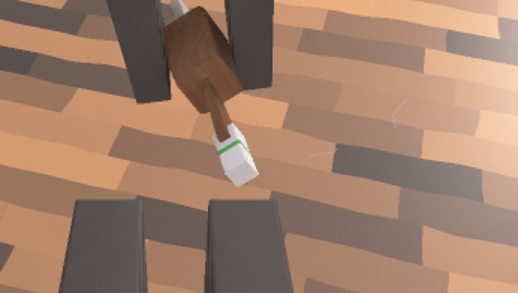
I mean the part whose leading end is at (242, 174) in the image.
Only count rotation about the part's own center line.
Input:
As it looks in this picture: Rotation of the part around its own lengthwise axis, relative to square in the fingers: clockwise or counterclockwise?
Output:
Counterclockwise
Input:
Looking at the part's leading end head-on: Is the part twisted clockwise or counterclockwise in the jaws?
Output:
Counterclockwise
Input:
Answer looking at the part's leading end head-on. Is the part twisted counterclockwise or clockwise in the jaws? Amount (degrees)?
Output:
25° counterclockwise
